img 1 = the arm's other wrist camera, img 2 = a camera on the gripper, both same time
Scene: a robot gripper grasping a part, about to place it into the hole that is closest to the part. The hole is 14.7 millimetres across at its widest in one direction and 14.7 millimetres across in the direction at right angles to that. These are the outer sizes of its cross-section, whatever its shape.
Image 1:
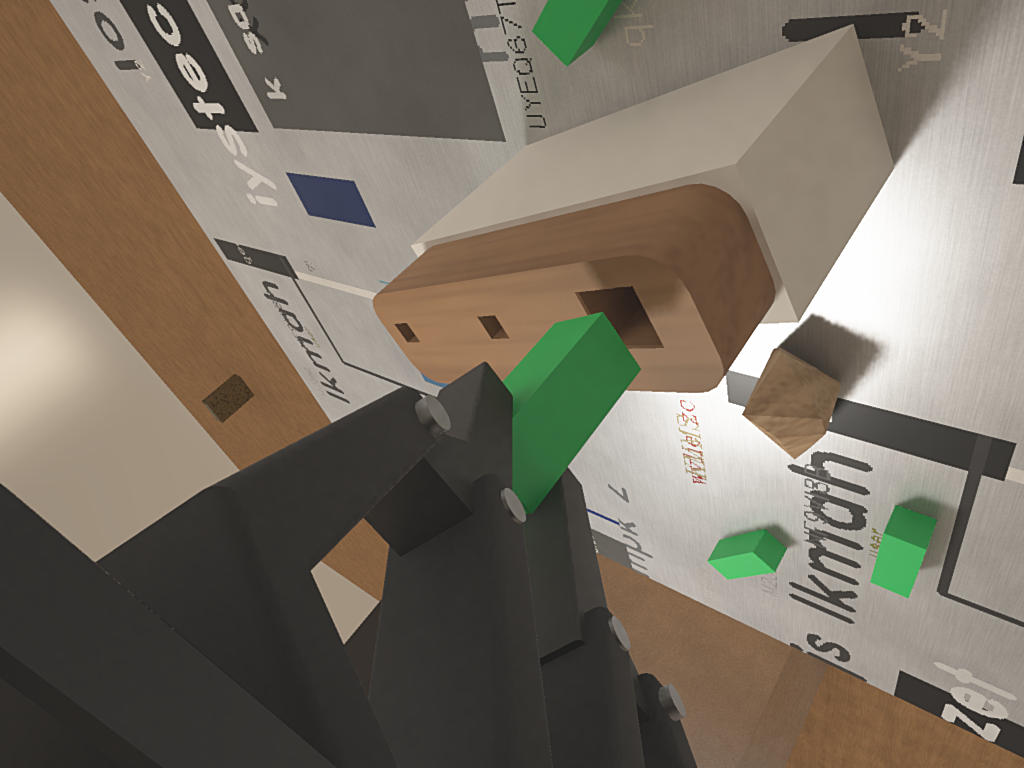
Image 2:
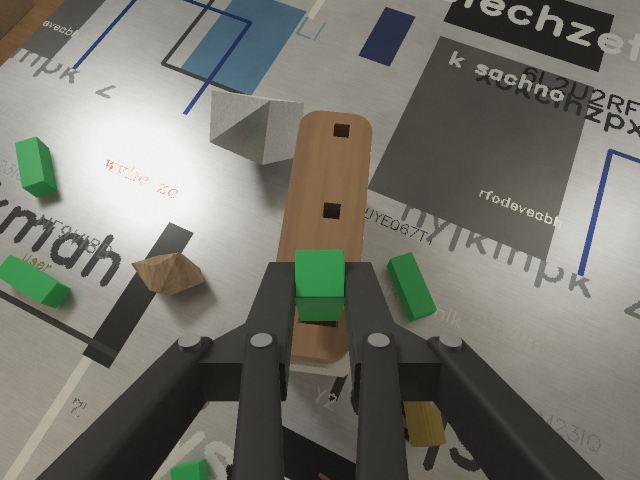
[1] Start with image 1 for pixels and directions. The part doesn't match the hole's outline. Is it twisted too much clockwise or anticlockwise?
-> anticlockwise
